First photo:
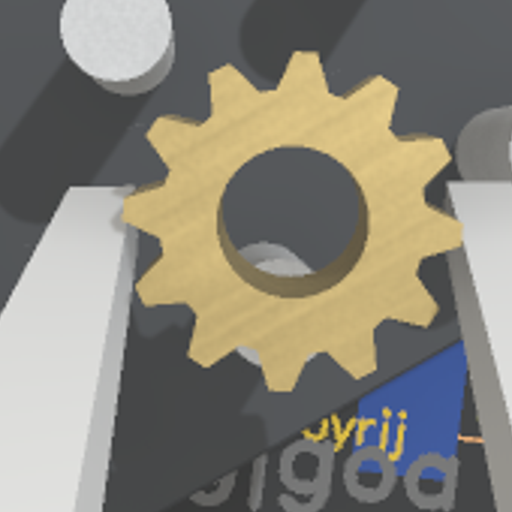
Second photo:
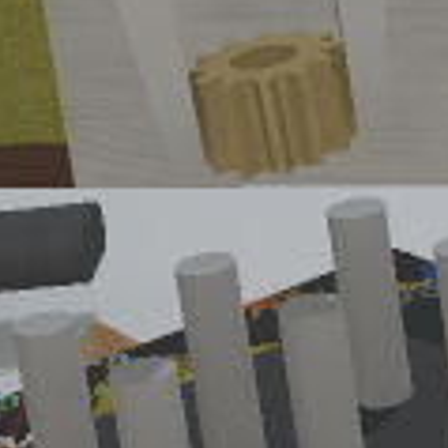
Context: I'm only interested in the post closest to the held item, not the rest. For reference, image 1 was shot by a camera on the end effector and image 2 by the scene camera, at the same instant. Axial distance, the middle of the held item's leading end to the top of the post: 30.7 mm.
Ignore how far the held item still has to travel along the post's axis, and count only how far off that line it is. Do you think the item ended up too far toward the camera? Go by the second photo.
No

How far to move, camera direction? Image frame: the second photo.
14.0 mm toward the camera.

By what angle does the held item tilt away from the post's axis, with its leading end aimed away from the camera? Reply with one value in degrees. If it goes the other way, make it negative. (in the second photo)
2.4

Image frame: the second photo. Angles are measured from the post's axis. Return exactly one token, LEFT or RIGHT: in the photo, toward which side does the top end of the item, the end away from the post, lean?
LEFT

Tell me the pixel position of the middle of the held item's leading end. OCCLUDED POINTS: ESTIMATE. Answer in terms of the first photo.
(290, 208)

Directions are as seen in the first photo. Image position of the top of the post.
(279, 314)

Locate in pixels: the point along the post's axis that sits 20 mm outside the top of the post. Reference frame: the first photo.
(287, 329)

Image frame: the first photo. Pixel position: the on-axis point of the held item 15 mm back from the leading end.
(292, 218)

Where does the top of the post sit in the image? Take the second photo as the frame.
(309, 305)

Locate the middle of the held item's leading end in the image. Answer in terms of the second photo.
(281, 147)

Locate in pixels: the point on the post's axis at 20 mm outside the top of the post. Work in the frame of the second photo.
(295, 215)

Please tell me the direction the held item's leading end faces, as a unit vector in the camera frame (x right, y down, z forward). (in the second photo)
[0.18, 0.94, 0.29]

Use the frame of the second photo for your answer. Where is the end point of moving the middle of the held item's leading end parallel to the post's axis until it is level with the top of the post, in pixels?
(302, 282)

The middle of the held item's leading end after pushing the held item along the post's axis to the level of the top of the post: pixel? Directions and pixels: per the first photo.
(276, 202)

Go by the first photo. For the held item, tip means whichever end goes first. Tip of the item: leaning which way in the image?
Right
